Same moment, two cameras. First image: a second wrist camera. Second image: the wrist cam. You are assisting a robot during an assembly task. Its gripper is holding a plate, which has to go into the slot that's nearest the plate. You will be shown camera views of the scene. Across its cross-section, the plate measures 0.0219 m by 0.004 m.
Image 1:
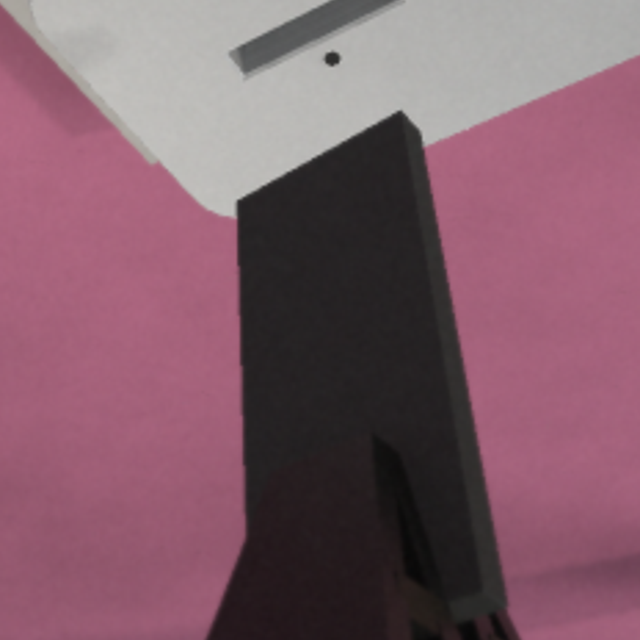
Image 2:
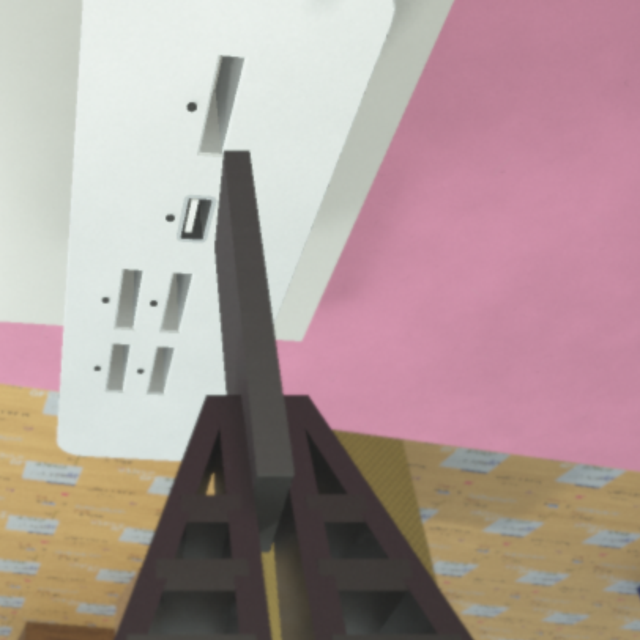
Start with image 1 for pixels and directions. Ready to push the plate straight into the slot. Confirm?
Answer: No. Roll the plate 6.4° clockwise, as seen from its tail end. Then guide it straight in.
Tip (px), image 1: [325, 166]
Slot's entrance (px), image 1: [311, 28]
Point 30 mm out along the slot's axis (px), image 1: [329, 202]
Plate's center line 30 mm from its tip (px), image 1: [348, 392]
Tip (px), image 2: [230, 200]
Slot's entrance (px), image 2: [221, 109]
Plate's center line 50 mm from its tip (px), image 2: [261, 489]
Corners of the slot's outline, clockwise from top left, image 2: [220, 56], [245, 59], [221, 155], [199, 153]
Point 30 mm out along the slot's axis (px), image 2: [233, 225]
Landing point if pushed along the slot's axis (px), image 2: [221, 108]
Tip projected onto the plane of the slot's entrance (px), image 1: [311, 28]
